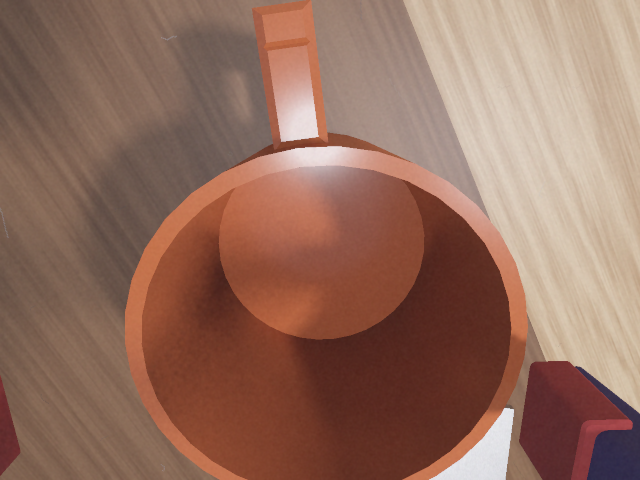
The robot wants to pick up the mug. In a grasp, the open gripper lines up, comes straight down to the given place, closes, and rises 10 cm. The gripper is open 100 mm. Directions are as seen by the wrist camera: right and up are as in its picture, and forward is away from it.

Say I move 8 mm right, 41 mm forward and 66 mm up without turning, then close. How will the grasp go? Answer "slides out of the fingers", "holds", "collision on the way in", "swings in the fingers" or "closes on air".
holds

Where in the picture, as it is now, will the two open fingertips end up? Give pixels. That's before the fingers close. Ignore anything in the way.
(143, 129) and (483, 124)

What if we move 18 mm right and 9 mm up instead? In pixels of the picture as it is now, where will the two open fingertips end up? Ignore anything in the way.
(104, 364) and (613, 355)

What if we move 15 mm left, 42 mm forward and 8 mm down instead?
(67, 381) and (404, 375)

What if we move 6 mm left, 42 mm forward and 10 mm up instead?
(96, 318) and (432, 313)
